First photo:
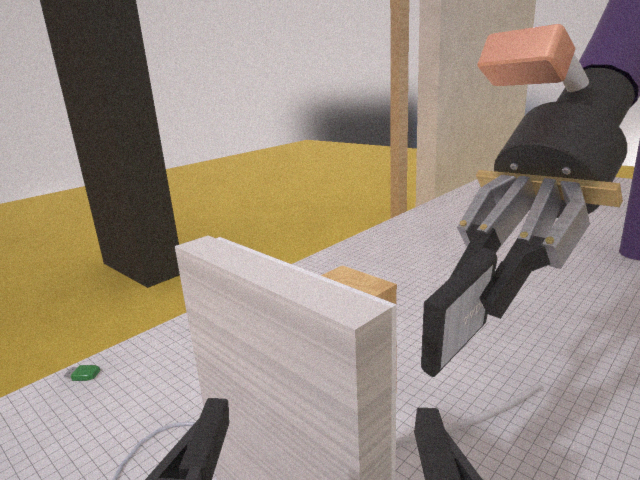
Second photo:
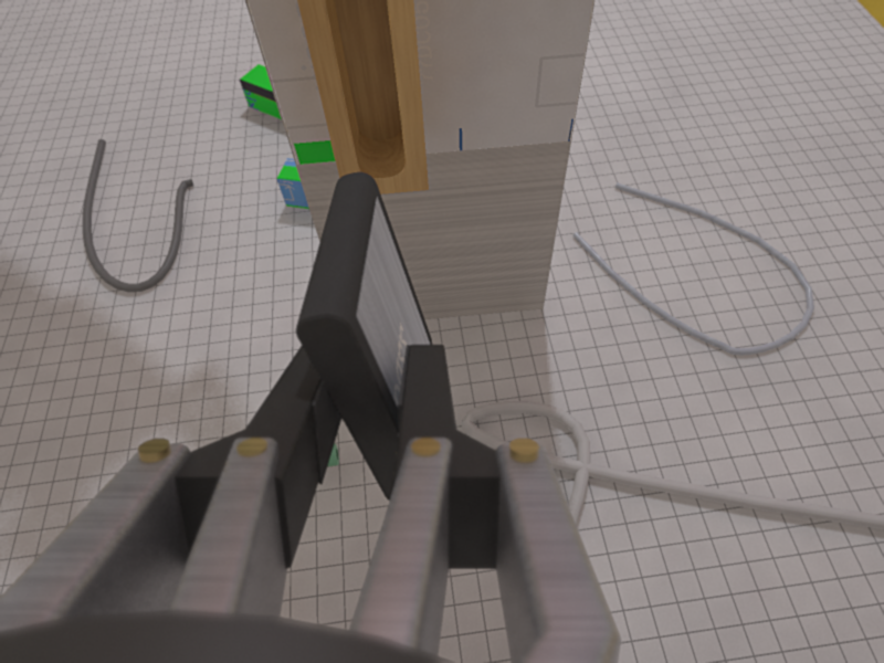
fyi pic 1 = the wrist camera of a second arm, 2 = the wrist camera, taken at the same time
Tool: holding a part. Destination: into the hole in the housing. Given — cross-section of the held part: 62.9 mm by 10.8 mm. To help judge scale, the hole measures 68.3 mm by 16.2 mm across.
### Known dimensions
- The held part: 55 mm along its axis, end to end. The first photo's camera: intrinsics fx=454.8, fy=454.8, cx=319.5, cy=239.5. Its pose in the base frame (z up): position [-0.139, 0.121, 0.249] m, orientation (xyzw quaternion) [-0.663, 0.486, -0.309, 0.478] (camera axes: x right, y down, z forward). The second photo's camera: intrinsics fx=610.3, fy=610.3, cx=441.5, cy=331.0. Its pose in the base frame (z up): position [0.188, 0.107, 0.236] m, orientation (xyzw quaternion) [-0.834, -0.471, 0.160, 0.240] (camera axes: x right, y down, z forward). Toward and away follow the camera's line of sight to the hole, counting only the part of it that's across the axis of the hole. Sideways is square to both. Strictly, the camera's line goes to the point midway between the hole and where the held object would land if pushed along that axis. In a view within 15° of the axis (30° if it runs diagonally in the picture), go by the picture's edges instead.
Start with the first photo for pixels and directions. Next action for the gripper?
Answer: Tilt the part's back end 6° toward the bottom of the picture and 14° to the far side, pivoting on its leading end. Twist it 11° clockwise, as seen from its back end. Shift the part 12 mm toward the top of the picture and 16 mm to the near side. Then slide it straight in.

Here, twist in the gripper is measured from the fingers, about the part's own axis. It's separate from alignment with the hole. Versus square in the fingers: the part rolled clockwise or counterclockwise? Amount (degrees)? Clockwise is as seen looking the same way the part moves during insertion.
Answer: counterclockwise, 14°

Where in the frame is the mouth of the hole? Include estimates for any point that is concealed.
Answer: (369, 354)

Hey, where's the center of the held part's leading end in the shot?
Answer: (429, 341)

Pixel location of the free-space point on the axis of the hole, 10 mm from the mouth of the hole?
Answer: (383, 345)

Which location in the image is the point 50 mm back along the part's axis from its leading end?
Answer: (479, 292)

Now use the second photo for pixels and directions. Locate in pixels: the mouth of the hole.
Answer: (370, 92)

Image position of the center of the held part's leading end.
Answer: (389, 272)

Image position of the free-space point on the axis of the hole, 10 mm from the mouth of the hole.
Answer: (371, 113)

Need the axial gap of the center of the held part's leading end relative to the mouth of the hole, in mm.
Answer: 53 mm

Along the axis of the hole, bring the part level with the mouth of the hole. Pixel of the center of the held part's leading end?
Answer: (383, 146)

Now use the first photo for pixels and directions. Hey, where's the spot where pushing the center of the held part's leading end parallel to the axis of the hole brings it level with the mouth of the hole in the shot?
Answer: (367, 389)
